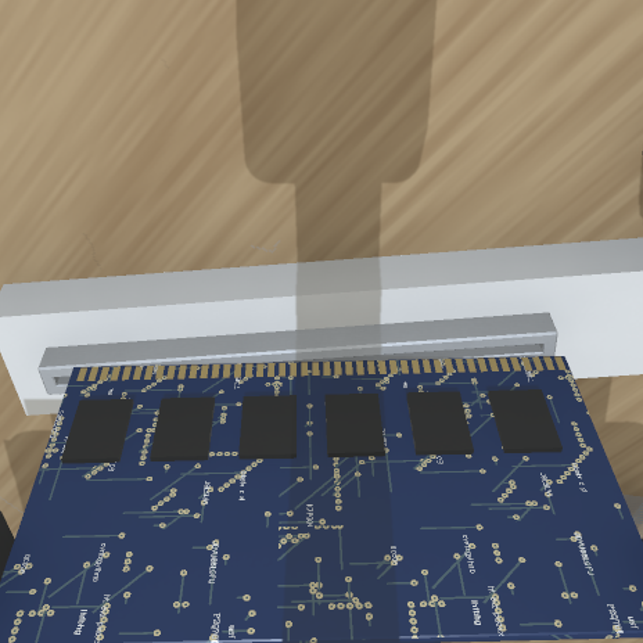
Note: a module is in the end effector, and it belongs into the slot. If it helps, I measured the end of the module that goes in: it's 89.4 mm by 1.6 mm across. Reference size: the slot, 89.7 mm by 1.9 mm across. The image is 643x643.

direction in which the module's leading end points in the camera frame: [-0.01, -0.60, 0.80]
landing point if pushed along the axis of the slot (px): (319, 363)
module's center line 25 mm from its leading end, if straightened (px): (322, 468)
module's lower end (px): (319, 364)
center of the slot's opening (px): (296, 365)

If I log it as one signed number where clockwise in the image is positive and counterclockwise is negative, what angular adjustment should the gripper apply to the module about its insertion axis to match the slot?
-3.4°

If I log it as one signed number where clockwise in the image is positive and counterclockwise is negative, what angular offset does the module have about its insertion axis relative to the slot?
3.4°

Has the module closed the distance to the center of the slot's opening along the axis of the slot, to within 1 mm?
yes
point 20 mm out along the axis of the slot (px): (296, 446)

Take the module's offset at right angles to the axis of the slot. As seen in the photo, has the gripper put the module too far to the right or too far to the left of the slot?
It has put it too far to the right.
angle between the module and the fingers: 5.1°

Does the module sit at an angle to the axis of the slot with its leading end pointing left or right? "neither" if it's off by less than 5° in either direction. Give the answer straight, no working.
neither
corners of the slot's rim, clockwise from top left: (63, 377), (533, 345), (532, 353), (66, 385)
